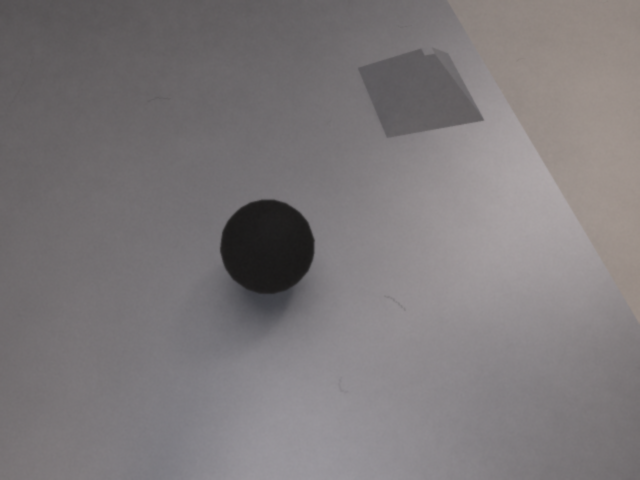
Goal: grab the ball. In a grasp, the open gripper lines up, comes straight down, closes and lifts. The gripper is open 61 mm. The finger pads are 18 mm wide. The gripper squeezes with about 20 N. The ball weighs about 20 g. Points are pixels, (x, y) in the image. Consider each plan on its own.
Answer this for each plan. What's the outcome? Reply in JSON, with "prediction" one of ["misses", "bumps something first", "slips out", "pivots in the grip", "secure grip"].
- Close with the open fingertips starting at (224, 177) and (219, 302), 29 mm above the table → {"prediction": "slips out"}
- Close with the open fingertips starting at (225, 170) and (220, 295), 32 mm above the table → {"prediction": "slips out"}
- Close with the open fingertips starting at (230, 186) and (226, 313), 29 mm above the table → {"prediction": "slips out"}
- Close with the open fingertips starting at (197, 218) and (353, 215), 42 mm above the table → {"prediction": "misses"}
